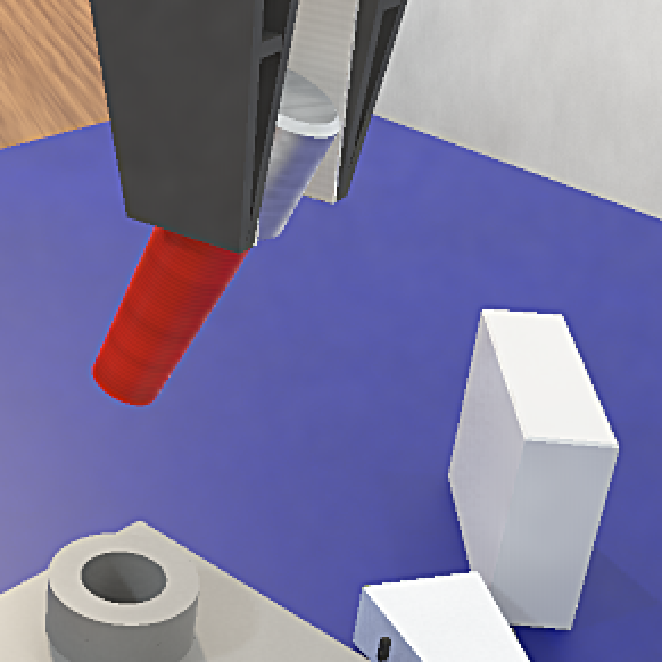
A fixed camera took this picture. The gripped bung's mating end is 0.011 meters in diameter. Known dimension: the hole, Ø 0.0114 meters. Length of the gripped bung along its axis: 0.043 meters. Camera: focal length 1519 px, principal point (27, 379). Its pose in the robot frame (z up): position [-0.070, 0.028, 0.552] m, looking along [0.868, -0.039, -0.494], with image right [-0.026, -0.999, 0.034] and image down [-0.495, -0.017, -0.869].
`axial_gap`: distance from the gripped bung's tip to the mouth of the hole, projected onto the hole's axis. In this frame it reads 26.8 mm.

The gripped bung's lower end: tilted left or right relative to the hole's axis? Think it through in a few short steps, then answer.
Lower end at (124, 381)
20 mm back along its center line: (191, 256)
If it were straight, that would be at (135, 236)
The difference has a component of 57.4 px right
At about 8.43 px/mm, that's 57.4 / 8.43 = 6.8 mm
Its top leans asin(6.8 / 20) = 20° that way, so its lower end points left
Final answer: Left

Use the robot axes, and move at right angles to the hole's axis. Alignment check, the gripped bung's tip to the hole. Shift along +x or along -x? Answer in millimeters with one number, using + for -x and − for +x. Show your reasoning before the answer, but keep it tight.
Move right ≈ 1.9 mm, along [-0.12, -0.99, 0.00]
Move farther from the camera ≈ -4.8 mm, along [0.99, -0.12, 0.00]
x: 1.9 × -0.12 + -4.8 × 0.99 = -5.0 mm
Final answer: +5.0

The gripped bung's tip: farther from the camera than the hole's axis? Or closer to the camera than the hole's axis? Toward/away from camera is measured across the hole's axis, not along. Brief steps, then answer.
Lower end at (124, 381), hole at (123, 577)
Gap along the axis ≈ 26.8 mm
Pushed straight in, it lands at (111, 554)
Its miss has a component of 21.6 px farther from the camera
Scale that way ≈ 4.48 px/mm
Offset = 21.6 / 4.48 = 4.8 mm
Final answer: Farther

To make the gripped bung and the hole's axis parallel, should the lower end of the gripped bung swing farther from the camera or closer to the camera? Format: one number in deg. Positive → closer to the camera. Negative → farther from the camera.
+6

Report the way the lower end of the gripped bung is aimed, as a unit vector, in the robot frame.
[0.14, 0.33, -0.94]

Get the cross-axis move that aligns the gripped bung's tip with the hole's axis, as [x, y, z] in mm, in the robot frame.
[-5.0, -1.2, 0.0]

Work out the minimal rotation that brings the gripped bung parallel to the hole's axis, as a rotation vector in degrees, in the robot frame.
[-19, 8, 0]

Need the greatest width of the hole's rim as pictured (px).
86 px

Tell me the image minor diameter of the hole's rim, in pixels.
52 px

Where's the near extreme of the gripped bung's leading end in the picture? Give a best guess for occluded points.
(121, 401)

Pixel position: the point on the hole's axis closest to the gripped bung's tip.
(137, 402)

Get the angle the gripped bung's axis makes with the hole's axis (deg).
21°
